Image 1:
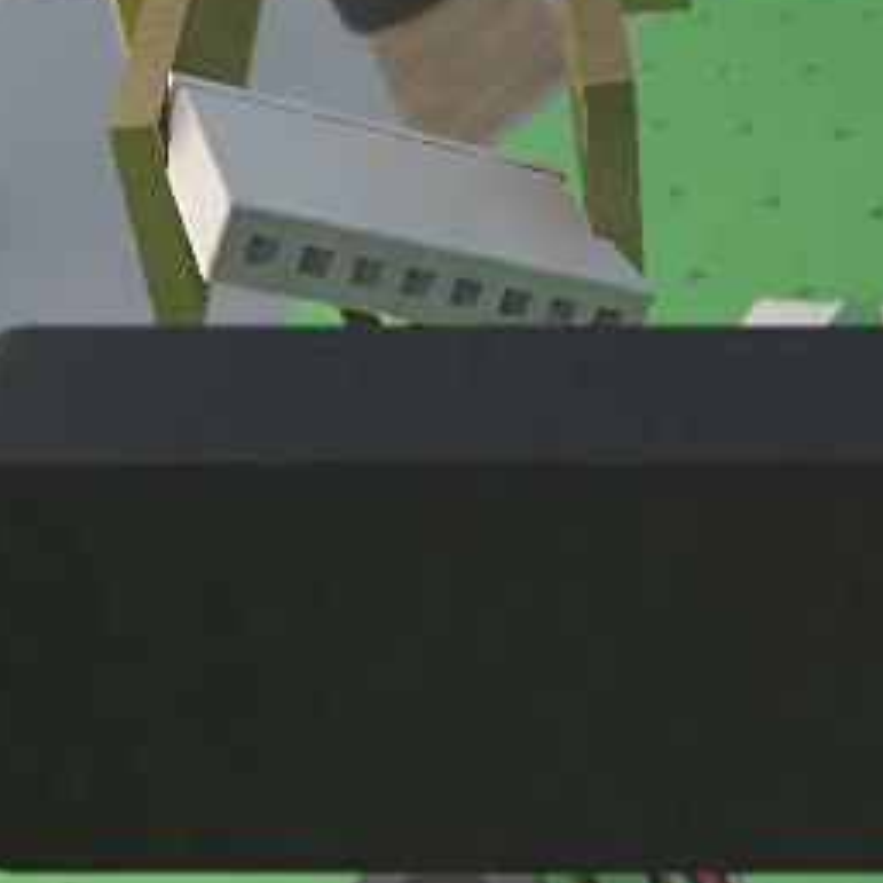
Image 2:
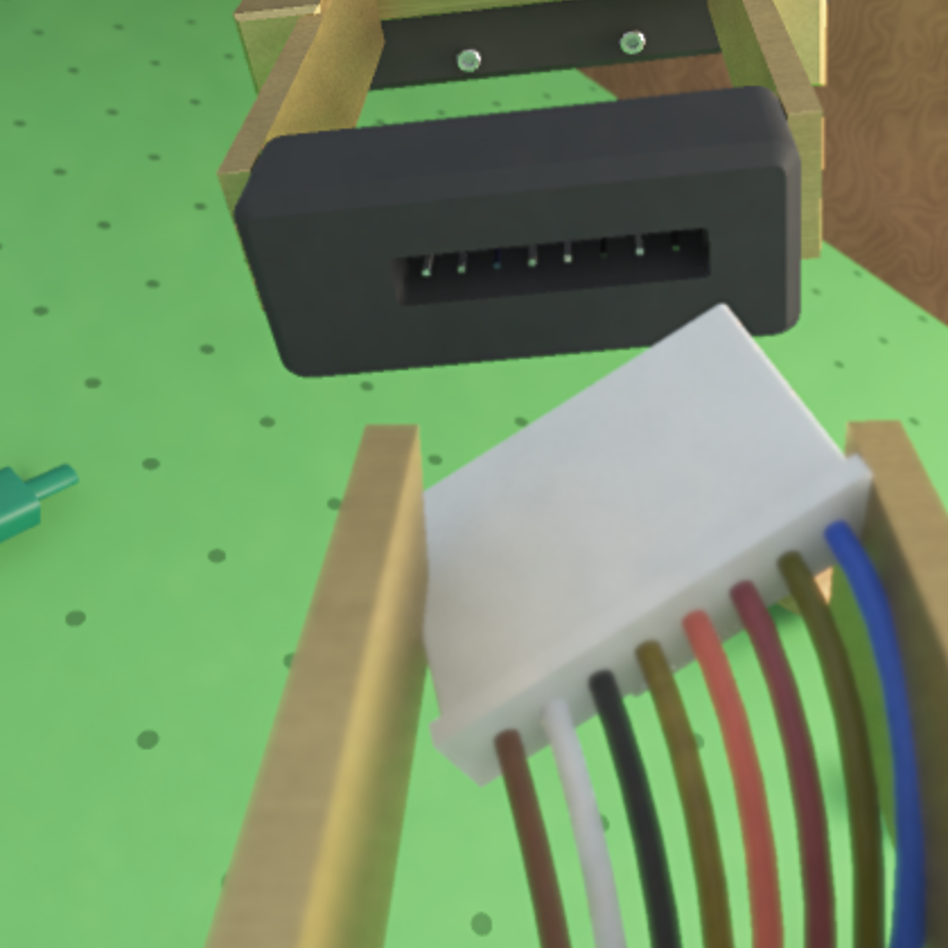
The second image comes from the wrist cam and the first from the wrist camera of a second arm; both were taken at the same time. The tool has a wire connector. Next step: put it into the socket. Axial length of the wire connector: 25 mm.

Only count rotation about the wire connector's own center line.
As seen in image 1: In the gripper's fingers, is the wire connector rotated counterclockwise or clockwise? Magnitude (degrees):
Clockwise, 27°
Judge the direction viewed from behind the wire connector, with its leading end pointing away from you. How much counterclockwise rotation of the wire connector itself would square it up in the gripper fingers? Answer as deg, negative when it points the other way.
-27
